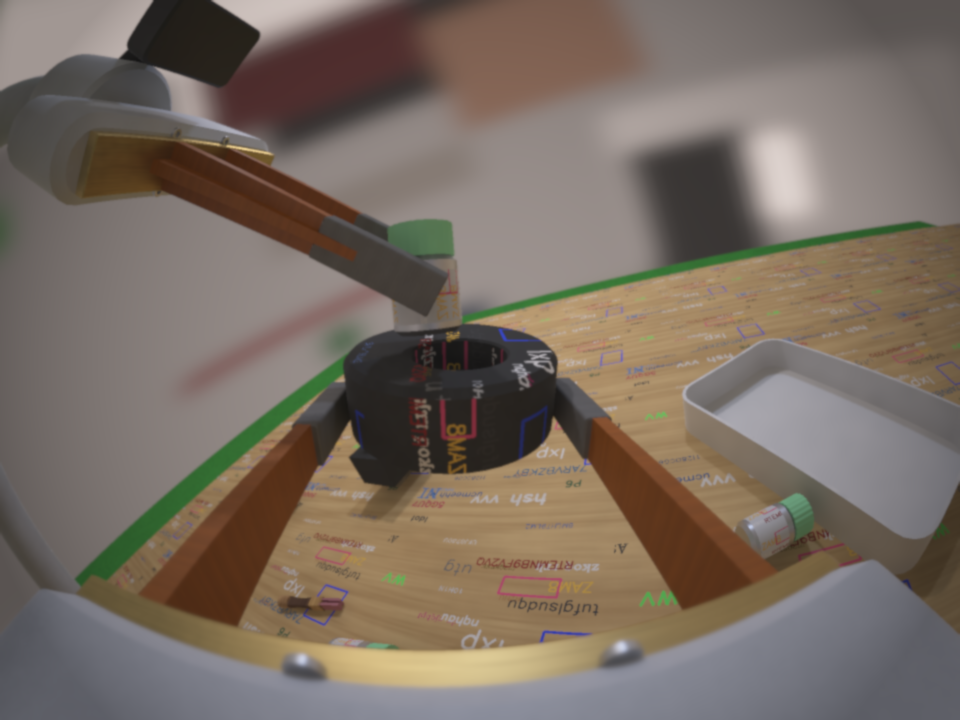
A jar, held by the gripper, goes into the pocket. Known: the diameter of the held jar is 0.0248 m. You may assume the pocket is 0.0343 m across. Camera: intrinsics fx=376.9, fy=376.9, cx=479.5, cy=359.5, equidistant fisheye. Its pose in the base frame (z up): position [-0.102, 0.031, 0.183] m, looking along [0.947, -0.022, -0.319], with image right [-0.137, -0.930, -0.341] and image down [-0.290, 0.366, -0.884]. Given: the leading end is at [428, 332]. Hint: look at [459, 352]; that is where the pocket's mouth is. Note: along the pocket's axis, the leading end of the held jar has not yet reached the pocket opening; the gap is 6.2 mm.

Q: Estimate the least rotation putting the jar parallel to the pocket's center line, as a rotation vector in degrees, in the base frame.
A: [4, -10, -3]
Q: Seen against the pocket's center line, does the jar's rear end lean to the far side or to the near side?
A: far side
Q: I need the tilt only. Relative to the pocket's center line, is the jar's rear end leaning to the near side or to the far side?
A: far side
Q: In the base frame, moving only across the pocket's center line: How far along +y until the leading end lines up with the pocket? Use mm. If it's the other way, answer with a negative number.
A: -10
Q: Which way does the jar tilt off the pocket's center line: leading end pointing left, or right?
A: right
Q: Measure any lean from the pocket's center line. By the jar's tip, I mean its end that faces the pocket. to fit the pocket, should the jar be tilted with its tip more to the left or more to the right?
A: left
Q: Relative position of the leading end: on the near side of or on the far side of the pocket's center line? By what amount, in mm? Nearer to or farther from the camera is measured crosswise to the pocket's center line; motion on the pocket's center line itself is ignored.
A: far side, 5 mm
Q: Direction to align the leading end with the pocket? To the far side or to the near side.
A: near side
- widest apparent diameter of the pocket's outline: 96 px
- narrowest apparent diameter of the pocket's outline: 30 px
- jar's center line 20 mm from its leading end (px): [423, 277]
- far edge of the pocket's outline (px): [457, 338]
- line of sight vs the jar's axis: 85°
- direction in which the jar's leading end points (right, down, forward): [0.08, 0.98, 0.17]
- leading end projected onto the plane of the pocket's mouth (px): [429, 348]
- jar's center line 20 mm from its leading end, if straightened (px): [427, 277]
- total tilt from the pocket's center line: 11°
